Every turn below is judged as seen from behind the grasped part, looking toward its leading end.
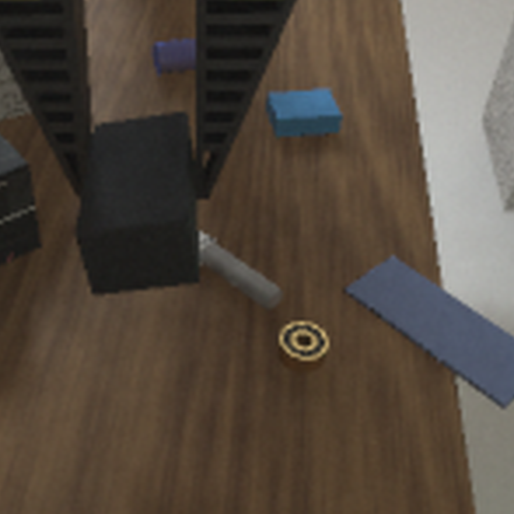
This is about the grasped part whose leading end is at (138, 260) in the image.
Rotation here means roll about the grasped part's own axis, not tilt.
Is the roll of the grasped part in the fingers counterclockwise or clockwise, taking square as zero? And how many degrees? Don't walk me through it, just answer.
8° clockwise
